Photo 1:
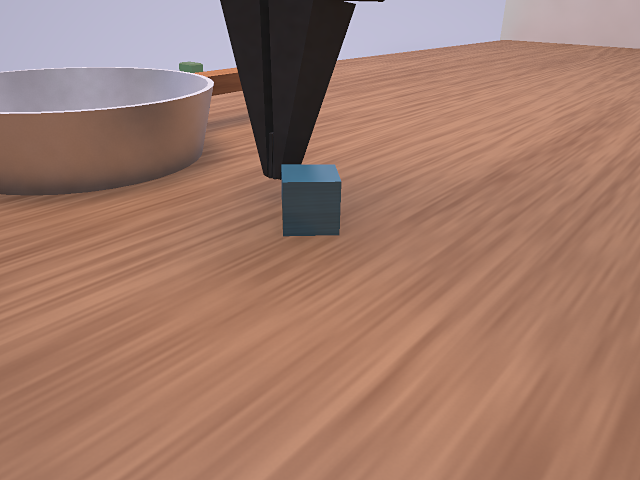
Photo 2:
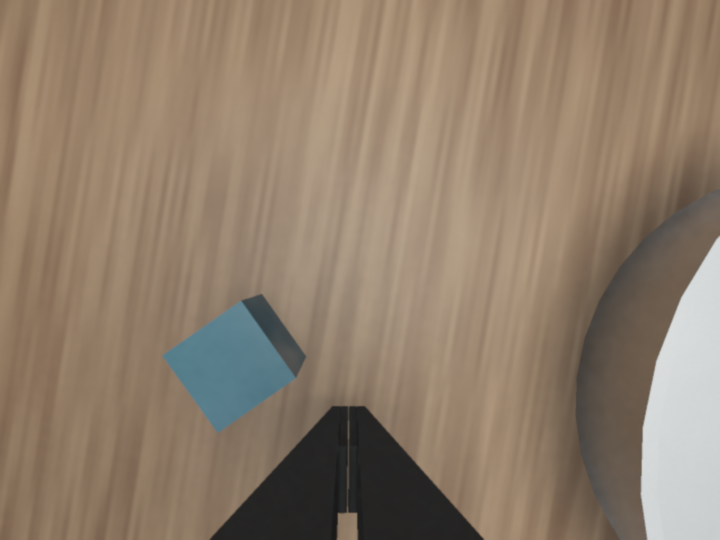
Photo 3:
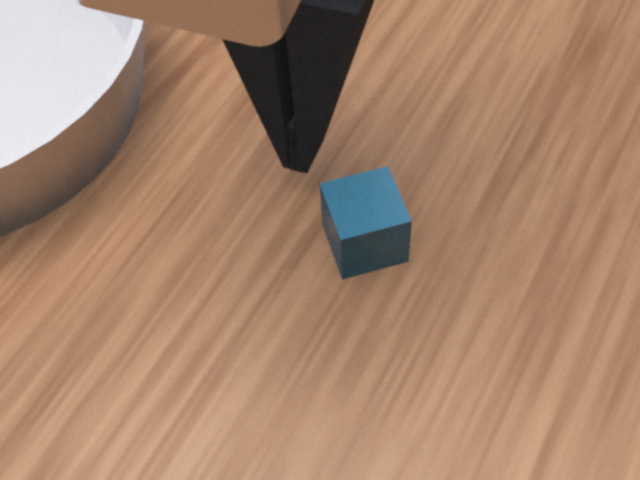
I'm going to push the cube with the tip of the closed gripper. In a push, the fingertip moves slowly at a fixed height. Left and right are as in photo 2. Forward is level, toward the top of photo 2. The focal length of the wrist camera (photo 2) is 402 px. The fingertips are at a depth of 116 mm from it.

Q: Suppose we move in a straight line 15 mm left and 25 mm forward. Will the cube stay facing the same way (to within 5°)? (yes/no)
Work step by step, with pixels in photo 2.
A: The push goes from (348, 433) to (295, 346).
In photo 2, it goes mostly up.
The center of mass is at (242, 356).
The push's line passes right of the center of mass.
Pushing up, right of the center of mass, turns it counterclockwise.
Answer: no
